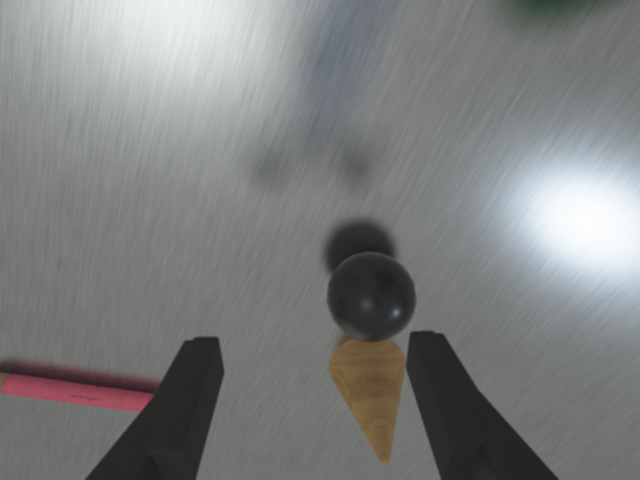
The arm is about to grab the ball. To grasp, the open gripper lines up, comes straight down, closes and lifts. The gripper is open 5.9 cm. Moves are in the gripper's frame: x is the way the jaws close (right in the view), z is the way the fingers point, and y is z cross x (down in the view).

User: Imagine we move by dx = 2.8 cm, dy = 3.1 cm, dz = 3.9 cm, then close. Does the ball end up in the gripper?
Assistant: No

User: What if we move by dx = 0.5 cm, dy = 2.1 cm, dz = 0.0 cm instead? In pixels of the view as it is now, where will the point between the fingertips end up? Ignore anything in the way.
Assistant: (331, 399)

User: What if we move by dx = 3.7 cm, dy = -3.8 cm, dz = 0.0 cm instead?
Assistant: (448, 244)

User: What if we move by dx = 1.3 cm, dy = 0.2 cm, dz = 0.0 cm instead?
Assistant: (355, 355)

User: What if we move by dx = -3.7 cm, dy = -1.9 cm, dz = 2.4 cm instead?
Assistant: (207, 265)

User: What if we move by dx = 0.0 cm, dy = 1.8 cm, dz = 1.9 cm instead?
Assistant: (315, 351)

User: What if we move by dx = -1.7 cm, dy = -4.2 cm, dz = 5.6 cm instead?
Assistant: (270, 176)

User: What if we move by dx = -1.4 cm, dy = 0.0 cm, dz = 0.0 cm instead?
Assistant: (271, 353)
